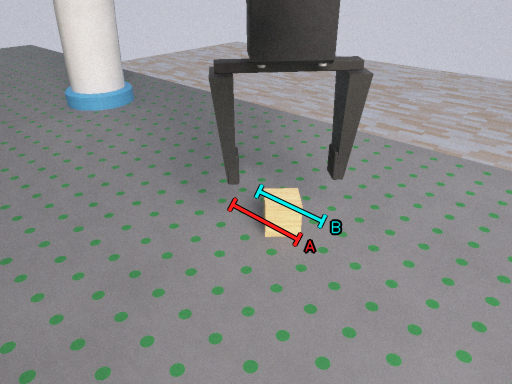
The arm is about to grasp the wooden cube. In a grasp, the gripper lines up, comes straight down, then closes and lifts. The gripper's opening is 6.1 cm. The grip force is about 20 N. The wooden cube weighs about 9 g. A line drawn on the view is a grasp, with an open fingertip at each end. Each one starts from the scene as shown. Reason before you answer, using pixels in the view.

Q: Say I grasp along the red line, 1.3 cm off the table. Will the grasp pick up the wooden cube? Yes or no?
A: Open fingertips: (232, 204) and (297, 239)
Way in: clear.
The fingers overlap it by 1.2 cm from their tips.
They meet a corner or a slope.
That's too steep for friction to hold.
Answer: No

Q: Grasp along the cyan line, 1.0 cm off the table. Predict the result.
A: Open fingertips: (259, 191) and (322, 221)
Way in: clear.
The fingers overlap it by 1.4 cm from their tips.
They meet a corner or a slope.
That's too steep for friction to hold.
Answer: It slips out as the fingers close.
